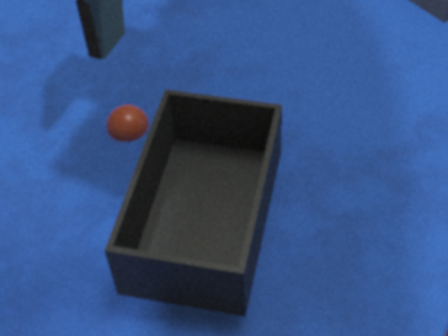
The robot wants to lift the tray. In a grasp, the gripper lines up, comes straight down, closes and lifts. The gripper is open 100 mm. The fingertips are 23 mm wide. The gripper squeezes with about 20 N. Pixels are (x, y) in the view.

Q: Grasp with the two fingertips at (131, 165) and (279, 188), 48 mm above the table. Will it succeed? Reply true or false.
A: true
